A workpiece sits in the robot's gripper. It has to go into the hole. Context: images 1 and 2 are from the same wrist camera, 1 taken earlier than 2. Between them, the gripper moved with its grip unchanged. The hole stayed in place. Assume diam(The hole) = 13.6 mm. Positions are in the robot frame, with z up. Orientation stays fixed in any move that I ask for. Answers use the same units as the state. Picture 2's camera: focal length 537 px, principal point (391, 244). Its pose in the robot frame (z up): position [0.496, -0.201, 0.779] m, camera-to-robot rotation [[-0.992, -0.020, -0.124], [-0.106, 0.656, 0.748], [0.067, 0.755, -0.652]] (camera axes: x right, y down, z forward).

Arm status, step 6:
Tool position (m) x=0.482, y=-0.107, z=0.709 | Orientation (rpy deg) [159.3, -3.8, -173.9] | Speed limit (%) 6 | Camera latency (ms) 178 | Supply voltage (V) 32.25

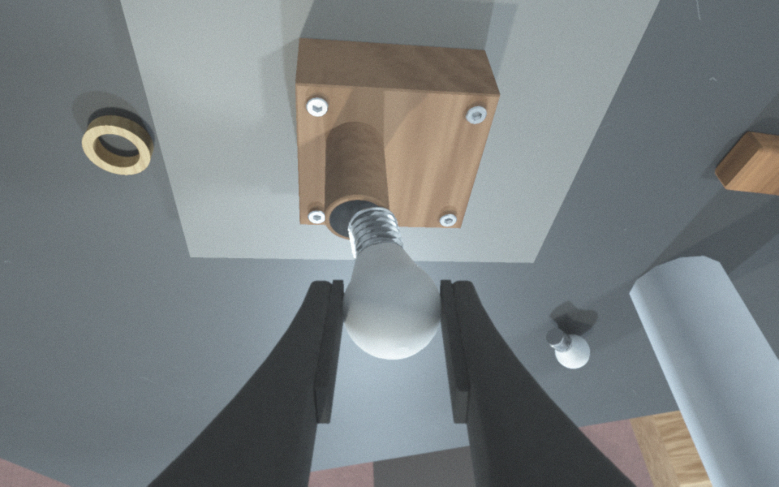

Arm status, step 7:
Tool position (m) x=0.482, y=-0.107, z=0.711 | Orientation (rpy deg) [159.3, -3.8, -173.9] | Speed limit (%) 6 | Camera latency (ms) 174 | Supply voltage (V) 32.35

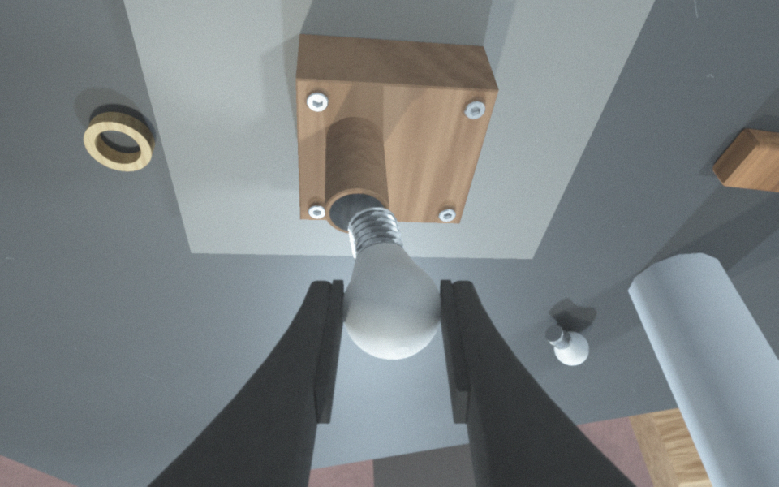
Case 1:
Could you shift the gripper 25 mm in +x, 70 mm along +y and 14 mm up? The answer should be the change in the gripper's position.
x=0.025, y=0.070, z=0.014
